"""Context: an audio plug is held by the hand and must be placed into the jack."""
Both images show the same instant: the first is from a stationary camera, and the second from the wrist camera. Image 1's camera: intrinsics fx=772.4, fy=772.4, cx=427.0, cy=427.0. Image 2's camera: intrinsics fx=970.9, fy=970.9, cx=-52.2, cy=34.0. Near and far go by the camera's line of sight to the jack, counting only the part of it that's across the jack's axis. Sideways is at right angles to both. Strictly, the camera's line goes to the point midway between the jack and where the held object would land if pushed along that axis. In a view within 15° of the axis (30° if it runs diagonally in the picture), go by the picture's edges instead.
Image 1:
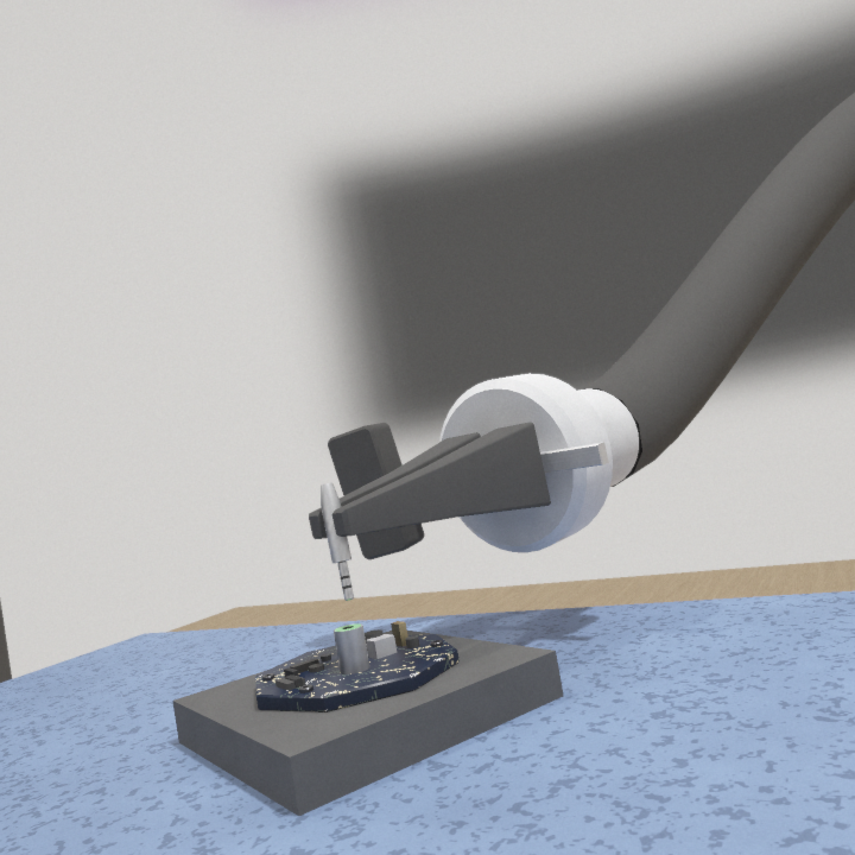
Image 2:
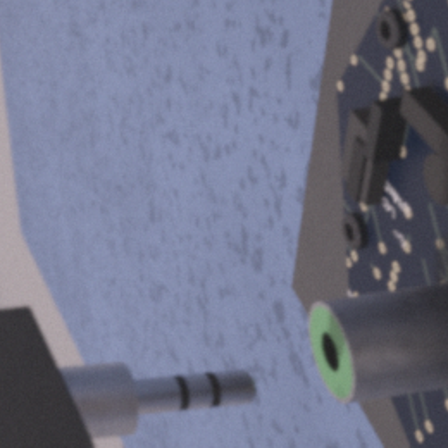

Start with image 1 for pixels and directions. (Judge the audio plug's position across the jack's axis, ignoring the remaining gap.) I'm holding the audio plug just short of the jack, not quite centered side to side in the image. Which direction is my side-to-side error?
Rightward.
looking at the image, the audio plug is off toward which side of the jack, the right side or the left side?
the right side
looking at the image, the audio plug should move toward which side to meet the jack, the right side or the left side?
the left side
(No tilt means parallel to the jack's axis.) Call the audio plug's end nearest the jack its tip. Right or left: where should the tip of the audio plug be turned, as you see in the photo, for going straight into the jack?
left
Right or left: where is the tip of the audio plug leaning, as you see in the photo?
right
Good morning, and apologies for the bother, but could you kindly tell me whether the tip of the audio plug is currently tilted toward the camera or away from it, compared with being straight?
Toward
